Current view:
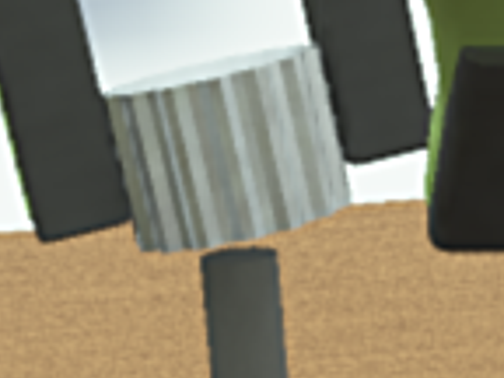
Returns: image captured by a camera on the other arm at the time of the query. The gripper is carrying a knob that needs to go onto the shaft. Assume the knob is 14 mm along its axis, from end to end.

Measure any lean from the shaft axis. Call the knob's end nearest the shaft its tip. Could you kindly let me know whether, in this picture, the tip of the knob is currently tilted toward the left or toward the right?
The tip is tilted toward the right.

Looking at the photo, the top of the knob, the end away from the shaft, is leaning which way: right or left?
left

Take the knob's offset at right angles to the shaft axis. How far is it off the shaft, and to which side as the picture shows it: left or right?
0.9 mm to the right

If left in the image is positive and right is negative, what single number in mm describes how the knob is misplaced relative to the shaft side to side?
-0.9 mm

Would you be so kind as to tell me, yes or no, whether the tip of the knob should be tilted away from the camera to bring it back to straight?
Yes

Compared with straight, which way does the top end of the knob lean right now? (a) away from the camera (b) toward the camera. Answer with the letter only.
a
